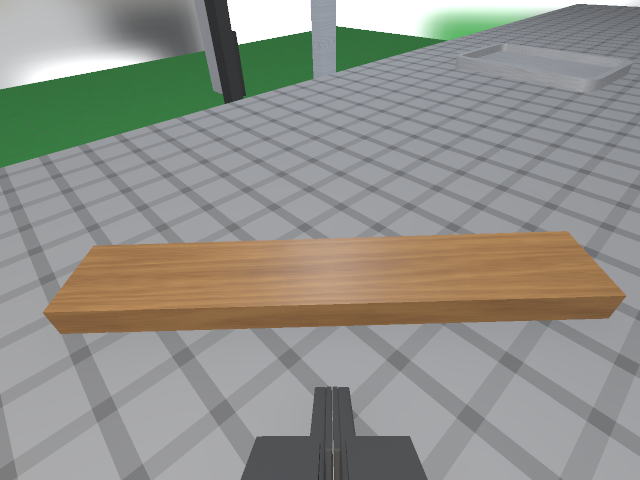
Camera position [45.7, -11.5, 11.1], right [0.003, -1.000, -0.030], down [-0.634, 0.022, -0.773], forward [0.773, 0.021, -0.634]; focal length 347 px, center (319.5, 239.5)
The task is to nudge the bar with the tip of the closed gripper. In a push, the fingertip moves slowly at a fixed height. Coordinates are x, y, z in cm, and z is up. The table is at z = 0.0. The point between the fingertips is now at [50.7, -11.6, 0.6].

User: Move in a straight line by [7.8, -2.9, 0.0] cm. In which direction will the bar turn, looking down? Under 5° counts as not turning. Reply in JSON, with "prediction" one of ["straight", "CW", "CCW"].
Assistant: {"prediction": "CCW"}
